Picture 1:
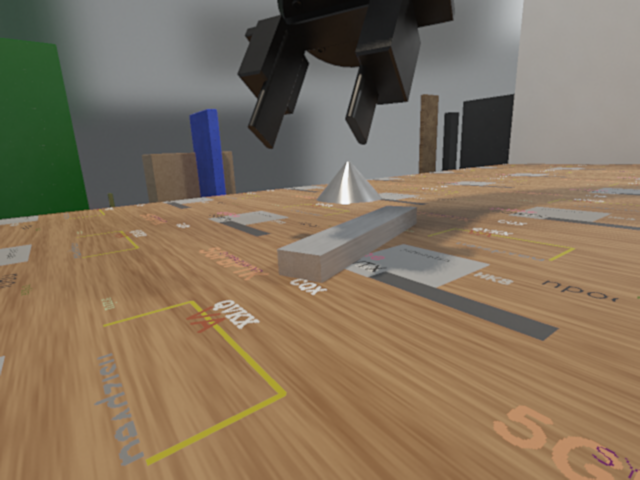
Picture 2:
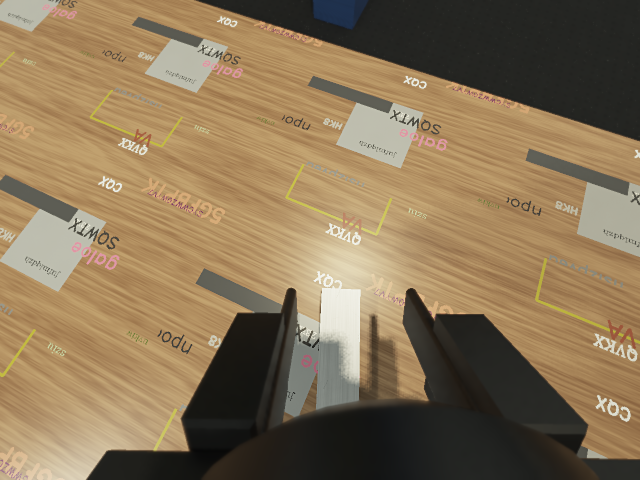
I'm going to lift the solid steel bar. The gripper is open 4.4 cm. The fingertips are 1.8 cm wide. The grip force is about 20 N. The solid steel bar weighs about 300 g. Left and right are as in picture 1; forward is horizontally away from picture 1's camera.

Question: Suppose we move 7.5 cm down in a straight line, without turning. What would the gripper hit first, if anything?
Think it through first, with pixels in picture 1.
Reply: Path of the gripper's tip: (304, 135) to (312, 297)
Height above the table: 6.2 cm to -1.4 cm
After 5.8 cm, a finger hits the table at (279, 261).
Answer: The table
